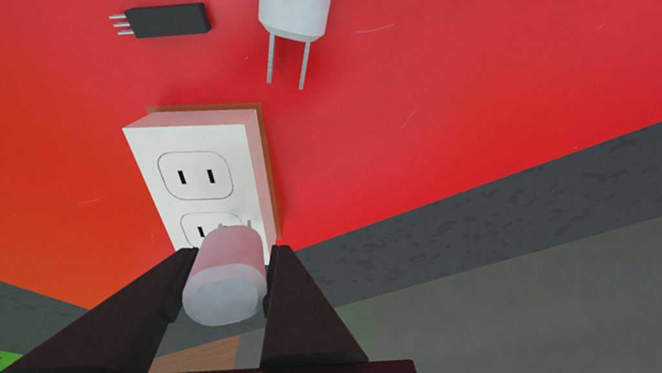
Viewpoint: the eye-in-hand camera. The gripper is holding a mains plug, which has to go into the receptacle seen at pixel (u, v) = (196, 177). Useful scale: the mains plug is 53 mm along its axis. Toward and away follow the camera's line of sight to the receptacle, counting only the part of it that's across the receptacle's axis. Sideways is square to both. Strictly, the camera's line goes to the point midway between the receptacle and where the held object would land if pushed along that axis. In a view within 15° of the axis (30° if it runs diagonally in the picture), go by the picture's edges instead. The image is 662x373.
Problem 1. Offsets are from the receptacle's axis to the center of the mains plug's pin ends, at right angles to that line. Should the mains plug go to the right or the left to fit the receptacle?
It should go to the left.
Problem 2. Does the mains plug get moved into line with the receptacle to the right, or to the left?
left
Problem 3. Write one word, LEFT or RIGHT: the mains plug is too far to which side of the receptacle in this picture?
RIGHT
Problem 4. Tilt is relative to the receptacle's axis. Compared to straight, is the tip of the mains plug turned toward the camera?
No
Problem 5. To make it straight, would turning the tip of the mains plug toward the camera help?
Yes
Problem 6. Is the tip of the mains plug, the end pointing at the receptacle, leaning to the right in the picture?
No
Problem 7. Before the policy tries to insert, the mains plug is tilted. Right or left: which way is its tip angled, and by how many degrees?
Left, 3 degrees
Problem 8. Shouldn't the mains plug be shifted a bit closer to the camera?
Yes
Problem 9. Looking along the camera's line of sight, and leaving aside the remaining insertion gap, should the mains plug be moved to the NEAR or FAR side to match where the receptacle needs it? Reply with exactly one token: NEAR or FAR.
NEAR
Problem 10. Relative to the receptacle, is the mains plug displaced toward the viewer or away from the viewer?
Away from the viewer
